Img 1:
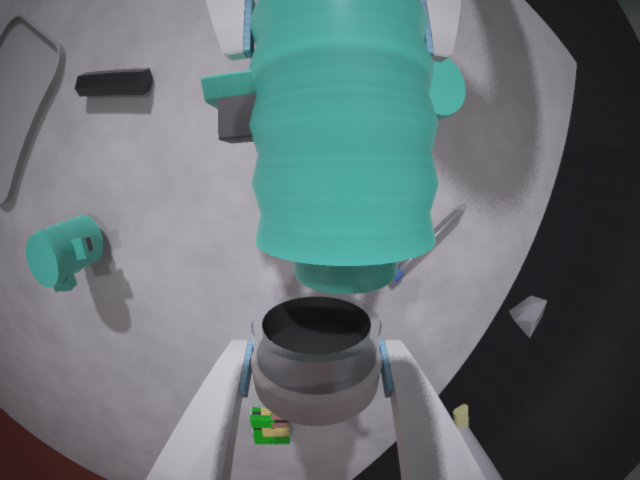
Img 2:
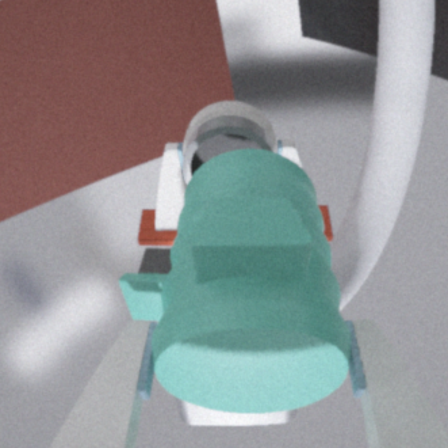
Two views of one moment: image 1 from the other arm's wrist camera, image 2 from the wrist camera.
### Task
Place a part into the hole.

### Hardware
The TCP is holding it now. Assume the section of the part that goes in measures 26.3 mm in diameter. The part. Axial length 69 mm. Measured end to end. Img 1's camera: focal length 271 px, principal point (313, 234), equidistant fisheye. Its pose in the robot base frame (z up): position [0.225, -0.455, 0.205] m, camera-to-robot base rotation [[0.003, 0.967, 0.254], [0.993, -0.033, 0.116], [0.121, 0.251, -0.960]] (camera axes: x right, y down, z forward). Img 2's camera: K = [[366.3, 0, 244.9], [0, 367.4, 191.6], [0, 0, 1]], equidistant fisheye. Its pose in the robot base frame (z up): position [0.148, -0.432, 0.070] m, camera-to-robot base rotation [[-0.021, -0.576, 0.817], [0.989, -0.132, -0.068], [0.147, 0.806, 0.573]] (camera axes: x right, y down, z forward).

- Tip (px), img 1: (345, 272)

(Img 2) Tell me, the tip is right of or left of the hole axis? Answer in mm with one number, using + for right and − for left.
7.3

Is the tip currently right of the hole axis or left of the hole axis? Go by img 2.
Right
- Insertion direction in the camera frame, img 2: [-0.02, -0.56, 0.83]
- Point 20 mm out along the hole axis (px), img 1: (316, 251)
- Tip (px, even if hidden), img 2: (250, 191)
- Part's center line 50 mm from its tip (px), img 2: (251, 309)

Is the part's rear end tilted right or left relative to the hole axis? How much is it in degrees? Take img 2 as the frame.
Left, 1 degree
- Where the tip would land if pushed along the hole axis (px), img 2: (248, 170)
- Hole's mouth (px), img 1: (316, 320)
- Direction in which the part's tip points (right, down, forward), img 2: [0.00, -0.56, 0.83]
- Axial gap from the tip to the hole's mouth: 14.5 mm
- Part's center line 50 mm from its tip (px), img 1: (341, 71)
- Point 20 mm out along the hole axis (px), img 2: (228, 200)
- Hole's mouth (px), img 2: (229, 169)

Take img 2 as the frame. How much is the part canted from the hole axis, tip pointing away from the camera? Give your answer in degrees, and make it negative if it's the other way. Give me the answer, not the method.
0
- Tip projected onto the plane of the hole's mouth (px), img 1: (343, 320)

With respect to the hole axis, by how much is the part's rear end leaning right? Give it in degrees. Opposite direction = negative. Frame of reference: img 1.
-1
